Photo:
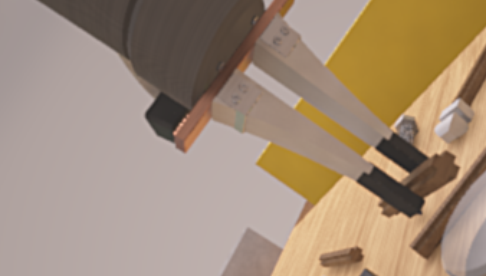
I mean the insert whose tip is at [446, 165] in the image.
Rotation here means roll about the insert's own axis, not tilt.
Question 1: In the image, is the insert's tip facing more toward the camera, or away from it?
toward
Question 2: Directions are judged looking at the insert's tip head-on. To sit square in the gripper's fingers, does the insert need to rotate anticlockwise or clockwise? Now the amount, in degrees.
clockwise, 7 degrees
